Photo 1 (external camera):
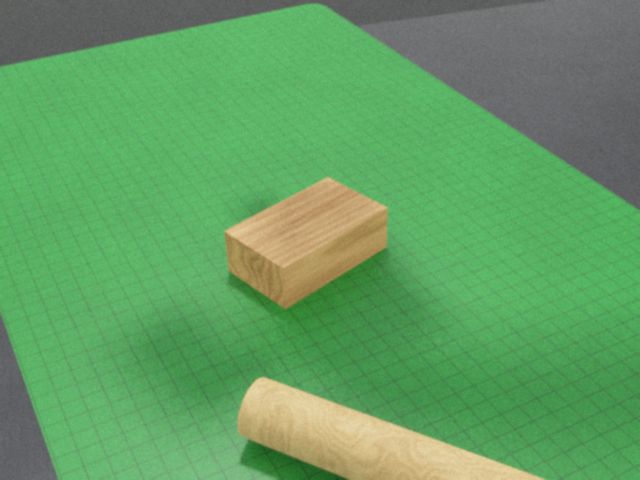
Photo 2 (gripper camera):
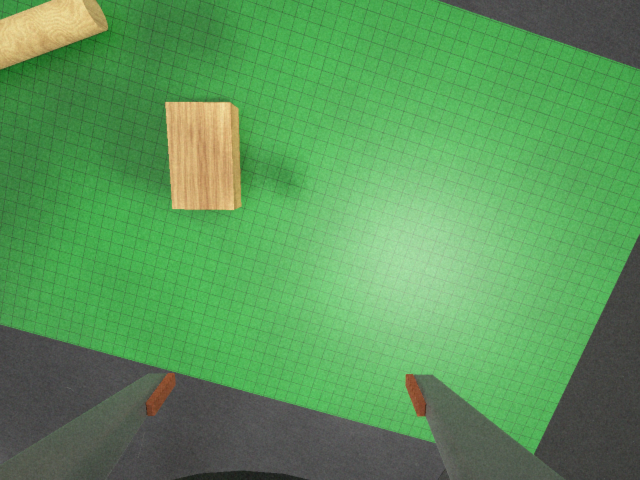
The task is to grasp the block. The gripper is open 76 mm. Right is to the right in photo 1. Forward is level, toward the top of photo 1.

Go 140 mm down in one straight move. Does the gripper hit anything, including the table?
No
